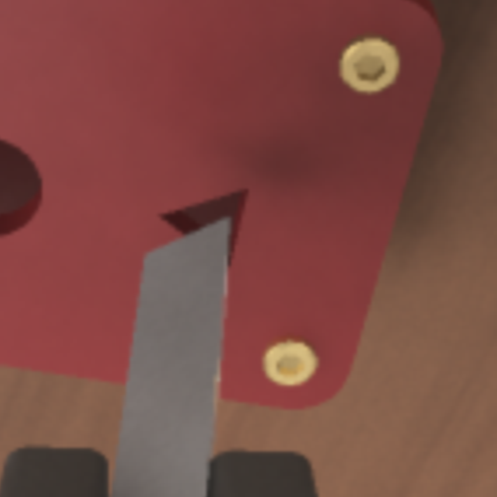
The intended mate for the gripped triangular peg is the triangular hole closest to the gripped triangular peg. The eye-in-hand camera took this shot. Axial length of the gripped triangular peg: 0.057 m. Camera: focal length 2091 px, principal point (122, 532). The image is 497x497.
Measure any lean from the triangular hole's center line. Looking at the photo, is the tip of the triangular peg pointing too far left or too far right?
It's pointing too far right.

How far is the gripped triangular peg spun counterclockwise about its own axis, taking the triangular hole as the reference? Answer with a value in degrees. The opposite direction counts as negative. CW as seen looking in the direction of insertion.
9

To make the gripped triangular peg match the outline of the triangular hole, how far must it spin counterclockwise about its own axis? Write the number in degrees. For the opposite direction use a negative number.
-9

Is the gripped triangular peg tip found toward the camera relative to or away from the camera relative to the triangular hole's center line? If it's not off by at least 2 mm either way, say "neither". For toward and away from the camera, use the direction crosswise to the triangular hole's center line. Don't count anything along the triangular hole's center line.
Toward

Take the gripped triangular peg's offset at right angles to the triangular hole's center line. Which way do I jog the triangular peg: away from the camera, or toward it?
away

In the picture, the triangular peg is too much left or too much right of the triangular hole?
Too much left

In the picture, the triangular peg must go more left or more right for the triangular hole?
More right

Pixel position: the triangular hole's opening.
(212, 224)

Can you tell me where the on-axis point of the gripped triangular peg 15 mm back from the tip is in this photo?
(188, 371)

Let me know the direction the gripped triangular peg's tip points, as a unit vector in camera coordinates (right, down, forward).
[0.08, -0.64, 0.76]

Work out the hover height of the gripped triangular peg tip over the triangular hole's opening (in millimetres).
12.2

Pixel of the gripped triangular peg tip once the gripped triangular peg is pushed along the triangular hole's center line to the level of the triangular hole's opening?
(199, 175)

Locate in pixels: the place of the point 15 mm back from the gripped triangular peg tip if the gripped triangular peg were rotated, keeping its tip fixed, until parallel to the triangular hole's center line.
(201, 370)
